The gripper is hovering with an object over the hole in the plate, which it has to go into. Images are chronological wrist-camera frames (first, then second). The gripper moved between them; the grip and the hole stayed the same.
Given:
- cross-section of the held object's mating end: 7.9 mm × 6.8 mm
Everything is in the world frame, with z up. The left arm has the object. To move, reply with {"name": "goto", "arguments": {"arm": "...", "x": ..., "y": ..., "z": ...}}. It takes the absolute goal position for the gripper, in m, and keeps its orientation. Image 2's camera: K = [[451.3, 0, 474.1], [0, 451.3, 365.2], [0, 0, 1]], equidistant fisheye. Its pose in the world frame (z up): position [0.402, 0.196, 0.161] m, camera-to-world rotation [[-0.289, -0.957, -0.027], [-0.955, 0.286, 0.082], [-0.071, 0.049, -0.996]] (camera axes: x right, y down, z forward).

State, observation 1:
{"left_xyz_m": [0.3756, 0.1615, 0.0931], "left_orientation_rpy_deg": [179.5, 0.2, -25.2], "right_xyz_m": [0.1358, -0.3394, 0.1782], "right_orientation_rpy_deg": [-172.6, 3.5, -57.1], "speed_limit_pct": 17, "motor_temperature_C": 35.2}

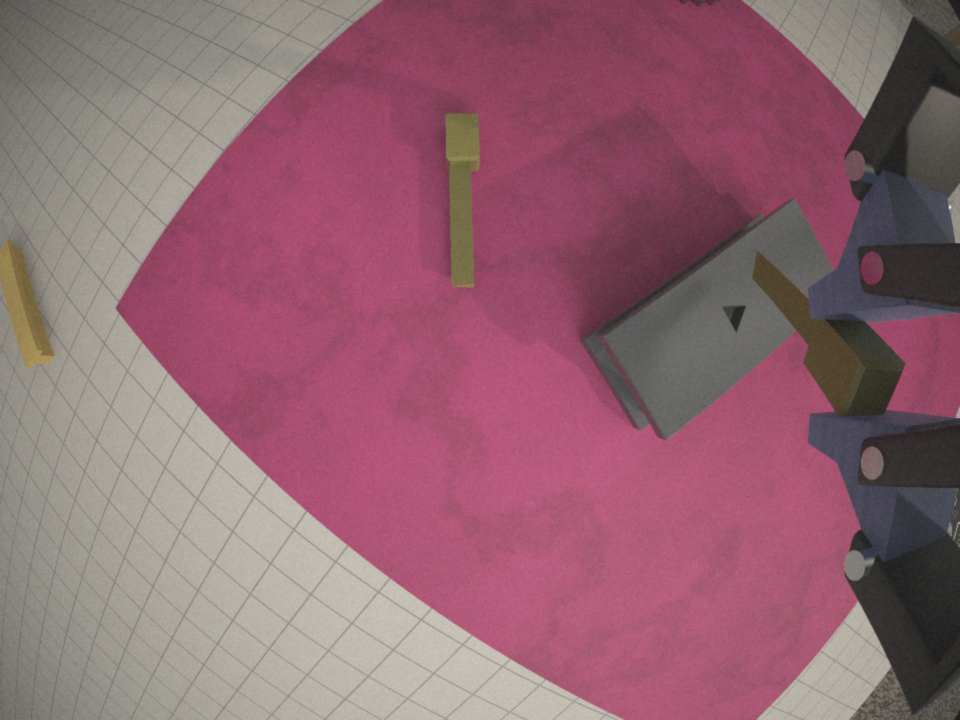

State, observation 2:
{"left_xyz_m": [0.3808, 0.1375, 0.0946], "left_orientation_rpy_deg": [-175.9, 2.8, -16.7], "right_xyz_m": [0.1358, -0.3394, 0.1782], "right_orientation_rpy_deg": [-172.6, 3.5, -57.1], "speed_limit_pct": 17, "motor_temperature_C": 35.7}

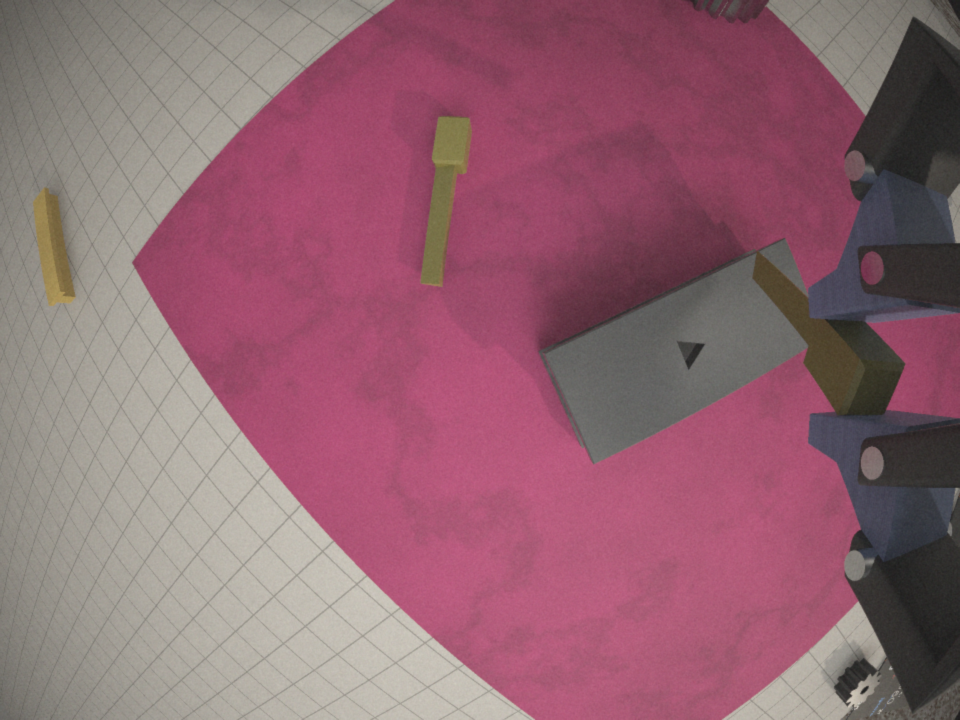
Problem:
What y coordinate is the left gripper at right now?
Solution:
0.1375 m
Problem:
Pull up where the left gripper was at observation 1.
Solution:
[0.3756, 0.1615, 0.0931]
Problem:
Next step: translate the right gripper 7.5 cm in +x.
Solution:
{"name": "goto", "arguments": {"arm": "right", "x": 0.2108, "y": -0.3394, "z": 0.1782}}
